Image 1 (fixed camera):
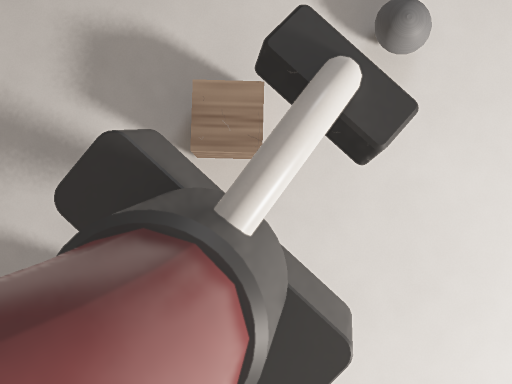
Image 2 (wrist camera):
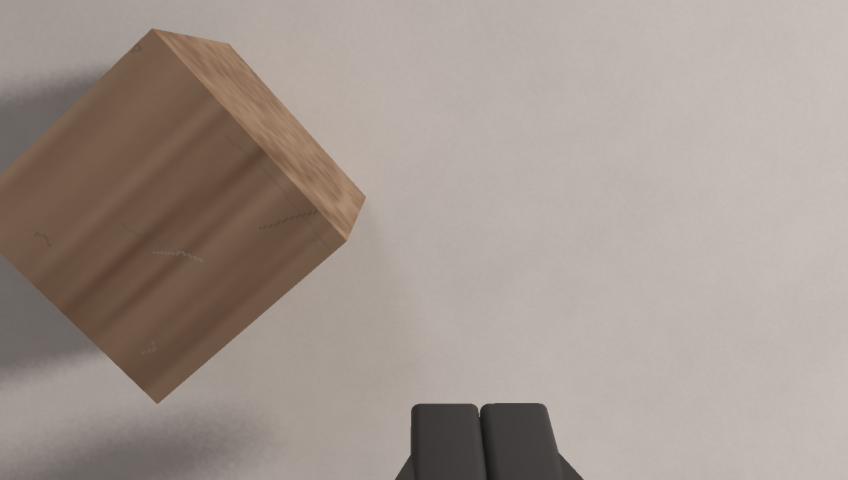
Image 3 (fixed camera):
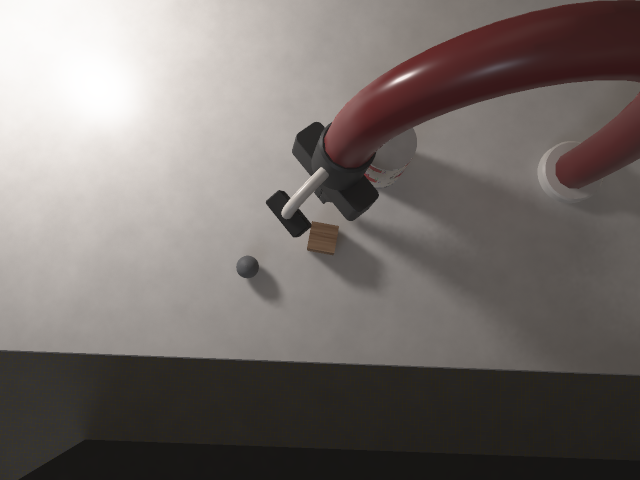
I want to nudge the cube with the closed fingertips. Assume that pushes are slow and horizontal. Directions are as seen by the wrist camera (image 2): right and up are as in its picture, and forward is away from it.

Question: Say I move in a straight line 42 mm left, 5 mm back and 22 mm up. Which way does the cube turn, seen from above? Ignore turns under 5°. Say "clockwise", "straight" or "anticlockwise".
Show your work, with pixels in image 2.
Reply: The push goes from [478, 427] to [215, 299].
In image 2, it goes mostly left.
The center of mass is at [197, 204]. Projected to the push's height, it's at [172, 218].
The push's line passes below the center of mass.
Pushing left, below the center of mass, turns it clockwise.
Answer: clockwise

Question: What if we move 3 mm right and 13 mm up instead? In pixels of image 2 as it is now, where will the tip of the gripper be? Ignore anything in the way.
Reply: [494, 349]

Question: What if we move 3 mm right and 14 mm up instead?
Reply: [495, 341]

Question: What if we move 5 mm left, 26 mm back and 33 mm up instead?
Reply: [454, 222]
